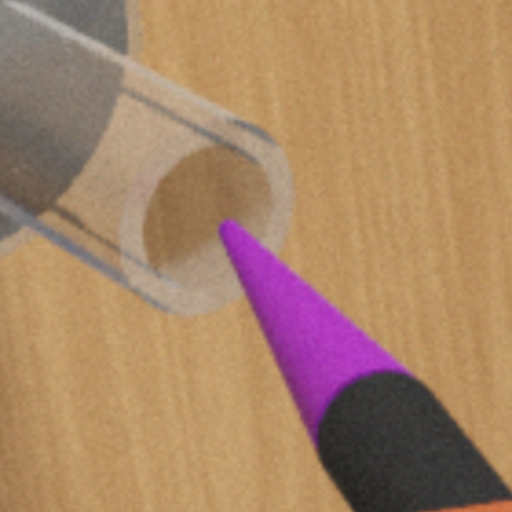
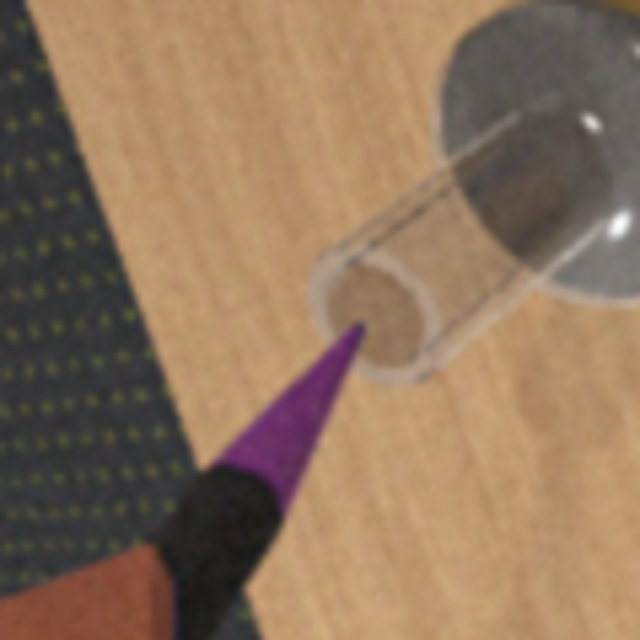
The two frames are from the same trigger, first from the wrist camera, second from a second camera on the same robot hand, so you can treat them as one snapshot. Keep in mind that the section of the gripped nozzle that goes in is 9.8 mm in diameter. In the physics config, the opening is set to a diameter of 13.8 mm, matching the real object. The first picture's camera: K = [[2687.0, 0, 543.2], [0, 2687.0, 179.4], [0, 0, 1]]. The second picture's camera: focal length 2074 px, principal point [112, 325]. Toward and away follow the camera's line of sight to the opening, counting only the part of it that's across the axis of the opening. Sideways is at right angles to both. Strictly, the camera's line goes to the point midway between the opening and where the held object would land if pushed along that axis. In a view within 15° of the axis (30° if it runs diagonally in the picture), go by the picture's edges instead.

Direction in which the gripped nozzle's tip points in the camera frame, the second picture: [0.40, -0.45, 0.80]
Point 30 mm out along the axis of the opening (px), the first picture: [411, 335]
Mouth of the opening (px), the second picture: [373, 316]
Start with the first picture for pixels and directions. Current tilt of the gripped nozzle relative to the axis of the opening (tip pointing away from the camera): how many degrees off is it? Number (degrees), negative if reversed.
+13
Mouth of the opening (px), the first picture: [208, 217]
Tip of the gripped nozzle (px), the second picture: [358, 329]
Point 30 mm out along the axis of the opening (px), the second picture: [215, 441]
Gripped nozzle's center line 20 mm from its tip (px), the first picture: [299, 325]
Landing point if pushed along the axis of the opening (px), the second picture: [374, 316]
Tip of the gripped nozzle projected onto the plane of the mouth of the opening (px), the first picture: [207, 218]
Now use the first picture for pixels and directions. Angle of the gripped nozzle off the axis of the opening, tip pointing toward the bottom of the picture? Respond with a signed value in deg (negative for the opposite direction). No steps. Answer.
-11
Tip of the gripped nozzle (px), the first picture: [228, 230]
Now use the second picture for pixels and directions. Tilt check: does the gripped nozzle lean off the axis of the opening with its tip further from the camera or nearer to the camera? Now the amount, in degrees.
14 degrees further
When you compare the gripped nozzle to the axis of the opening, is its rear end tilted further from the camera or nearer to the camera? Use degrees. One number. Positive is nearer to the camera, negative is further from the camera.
+14
